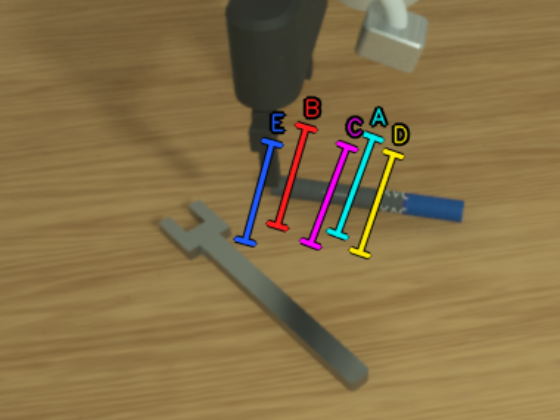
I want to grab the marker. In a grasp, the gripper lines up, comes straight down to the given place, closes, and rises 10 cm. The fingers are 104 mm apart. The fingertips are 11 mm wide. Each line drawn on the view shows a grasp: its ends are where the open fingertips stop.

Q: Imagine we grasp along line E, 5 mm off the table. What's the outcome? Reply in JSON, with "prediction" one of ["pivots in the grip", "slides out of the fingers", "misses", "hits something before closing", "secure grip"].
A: {"prediction": "misses"}
